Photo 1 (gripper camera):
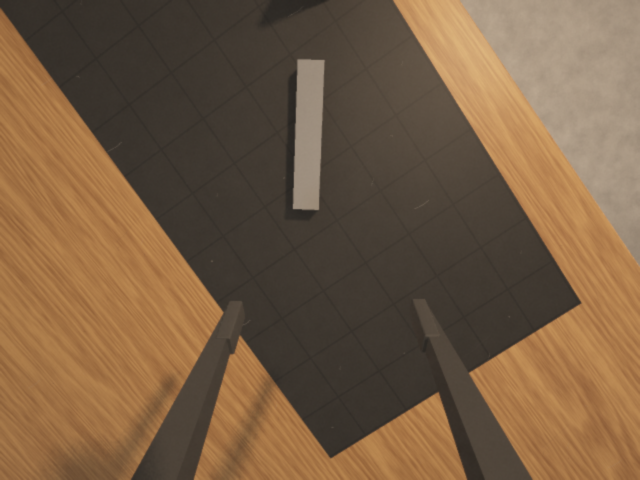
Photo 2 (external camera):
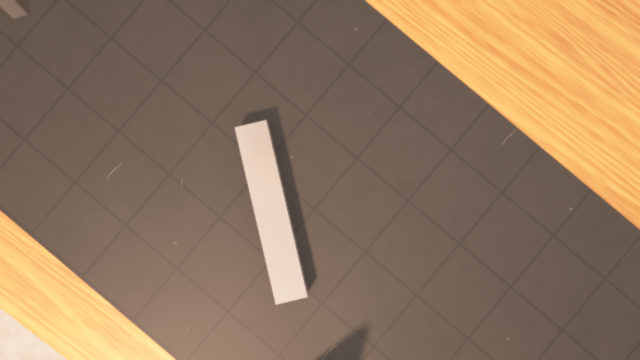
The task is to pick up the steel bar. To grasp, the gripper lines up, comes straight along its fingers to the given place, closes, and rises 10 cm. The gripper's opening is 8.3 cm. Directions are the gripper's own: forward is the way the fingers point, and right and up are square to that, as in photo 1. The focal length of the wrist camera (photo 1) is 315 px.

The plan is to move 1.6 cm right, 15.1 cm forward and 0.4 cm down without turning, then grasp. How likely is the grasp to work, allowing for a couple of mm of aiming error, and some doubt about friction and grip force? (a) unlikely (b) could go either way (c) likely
a

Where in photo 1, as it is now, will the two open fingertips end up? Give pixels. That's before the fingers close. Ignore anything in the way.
[296, 196] and [387, 195]

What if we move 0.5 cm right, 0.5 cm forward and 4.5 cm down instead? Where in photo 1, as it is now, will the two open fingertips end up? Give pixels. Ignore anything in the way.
[266, 360] and [407, 358]

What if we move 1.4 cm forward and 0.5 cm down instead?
[251, 297] and [402, 295]

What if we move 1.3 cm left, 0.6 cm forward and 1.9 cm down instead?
[228, 327] and [378, 325]

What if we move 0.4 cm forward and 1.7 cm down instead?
[250, 326] and [403, 325]

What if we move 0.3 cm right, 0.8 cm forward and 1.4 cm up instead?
[248, 275] and [415, 273]

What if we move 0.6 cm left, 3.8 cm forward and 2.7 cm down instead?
[253, 299] and [381, 297]

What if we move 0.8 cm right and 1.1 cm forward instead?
[262, 294] and [419, 292]

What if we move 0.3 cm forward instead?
[244, 305] and [407, 303]
